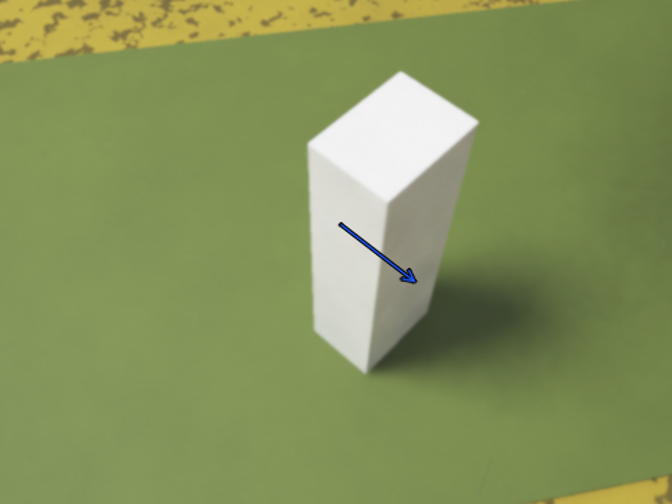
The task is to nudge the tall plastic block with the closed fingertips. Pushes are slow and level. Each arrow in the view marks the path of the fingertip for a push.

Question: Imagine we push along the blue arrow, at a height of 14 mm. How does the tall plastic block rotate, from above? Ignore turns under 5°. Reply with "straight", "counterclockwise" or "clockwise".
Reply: clockwise
